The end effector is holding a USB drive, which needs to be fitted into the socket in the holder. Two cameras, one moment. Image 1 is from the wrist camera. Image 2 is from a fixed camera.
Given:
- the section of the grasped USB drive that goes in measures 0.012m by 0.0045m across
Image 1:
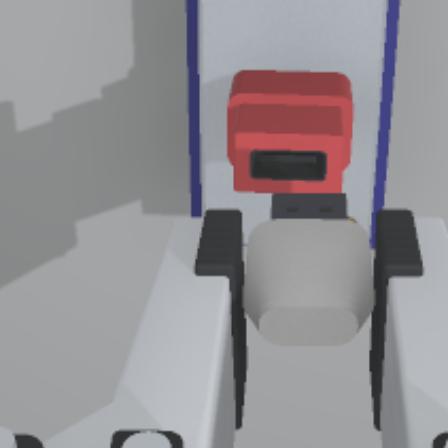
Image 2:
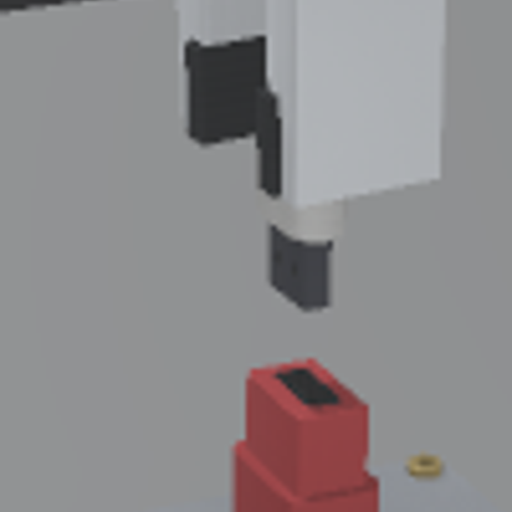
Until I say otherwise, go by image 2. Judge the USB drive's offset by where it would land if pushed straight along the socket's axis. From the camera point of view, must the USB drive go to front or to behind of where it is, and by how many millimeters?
To front, 3.3 mm
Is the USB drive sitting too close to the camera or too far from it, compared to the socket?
Too far
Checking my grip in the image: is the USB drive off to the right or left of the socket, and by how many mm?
Left, 1.6 mm
